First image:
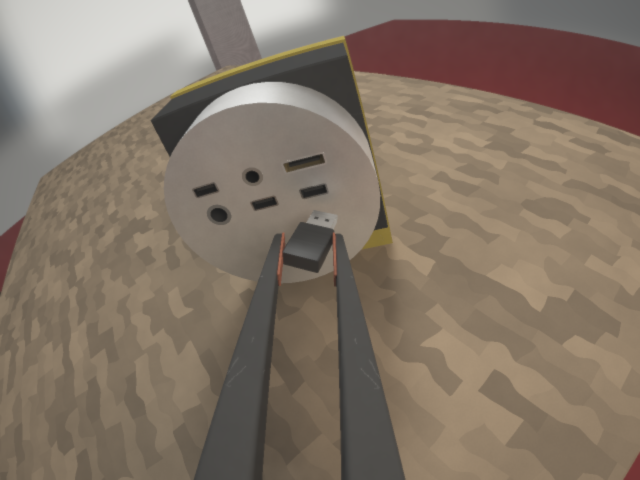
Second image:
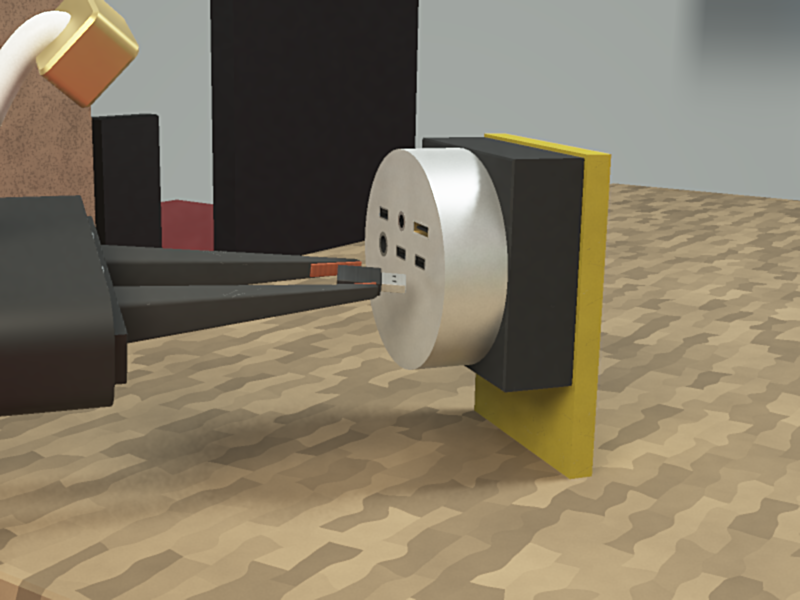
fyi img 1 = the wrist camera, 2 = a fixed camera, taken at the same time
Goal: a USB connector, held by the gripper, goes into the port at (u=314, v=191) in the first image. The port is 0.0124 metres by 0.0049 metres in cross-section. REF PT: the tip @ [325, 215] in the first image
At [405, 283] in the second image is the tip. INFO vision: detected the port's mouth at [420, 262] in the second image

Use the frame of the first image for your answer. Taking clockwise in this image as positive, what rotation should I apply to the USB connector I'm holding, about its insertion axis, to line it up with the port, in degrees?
-16°
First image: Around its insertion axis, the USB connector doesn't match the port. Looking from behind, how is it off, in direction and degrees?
Clockwise by 16°
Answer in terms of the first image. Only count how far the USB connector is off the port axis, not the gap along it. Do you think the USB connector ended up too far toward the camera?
No
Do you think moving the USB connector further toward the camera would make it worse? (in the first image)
No
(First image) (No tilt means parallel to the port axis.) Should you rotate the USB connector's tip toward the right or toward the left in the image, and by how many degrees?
Toward the left, 19°
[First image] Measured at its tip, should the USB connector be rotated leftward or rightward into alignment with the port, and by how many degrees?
Leftward, 19°
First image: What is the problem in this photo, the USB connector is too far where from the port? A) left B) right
B
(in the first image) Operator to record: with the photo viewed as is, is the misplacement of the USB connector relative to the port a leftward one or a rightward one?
Rightward
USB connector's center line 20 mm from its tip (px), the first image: [311, 242]
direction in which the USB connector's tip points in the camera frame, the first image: [0.33, -0.64, 0.70]
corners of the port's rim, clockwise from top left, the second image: [415, 255], [424, 259], [424, 269], [415, 264]
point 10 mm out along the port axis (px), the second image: [400, 263]
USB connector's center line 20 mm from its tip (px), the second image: [364, 280]
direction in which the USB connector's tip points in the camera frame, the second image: [1.00, 0.08, 0.06]
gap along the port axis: 8.6 mm
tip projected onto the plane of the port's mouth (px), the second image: [421, 282]
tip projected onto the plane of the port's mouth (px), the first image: [325, 205]
